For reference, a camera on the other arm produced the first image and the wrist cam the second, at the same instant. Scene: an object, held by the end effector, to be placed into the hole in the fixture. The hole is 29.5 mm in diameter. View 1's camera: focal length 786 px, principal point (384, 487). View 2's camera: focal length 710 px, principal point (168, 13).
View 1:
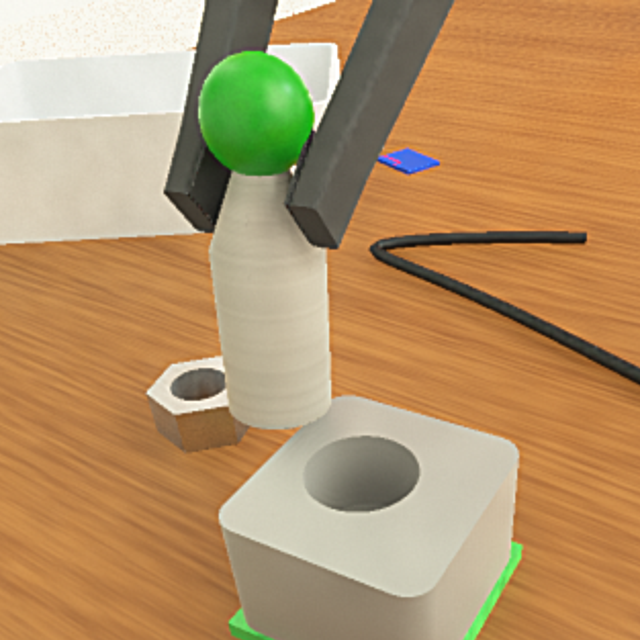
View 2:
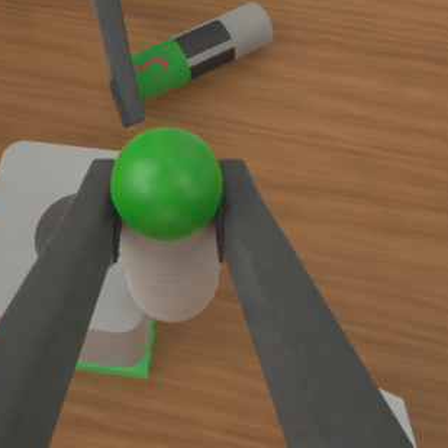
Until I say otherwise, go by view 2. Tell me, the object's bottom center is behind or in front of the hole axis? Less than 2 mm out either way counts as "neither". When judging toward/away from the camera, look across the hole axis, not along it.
In front
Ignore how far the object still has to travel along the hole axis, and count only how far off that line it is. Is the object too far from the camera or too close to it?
Too close to the camera, by 19.0 mm.
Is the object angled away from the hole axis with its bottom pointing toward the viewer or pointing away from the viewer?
Away
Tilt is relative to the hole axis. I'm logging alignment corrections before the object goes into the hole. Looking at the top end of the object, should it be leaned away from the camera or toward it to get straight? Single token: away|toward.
away
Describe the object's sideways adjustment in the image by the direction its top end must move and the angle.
Right, 2.1°
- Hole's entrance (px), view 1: (361, 472)
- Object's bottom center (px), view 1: (280, 403)
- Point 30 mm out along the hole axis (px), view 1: (352, 370)
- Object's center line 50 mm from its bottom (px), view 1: (265, 217)
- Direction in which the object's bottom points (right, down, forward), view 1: [-0.01, 0.80, 0.60]
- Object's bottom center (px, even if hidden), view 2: (172, 274)
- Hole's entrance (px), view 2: (80, 234)
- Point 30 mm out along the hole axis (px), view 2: (70, 191)
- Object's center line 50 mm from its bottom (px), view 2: (168, 216)
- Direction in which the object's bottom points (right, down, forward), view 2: [0.02, 0.58, 0.81]
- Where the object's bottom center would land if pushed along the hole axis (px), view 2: (172, 279)
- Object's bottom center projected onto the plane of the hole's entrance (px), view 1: (282, 417)
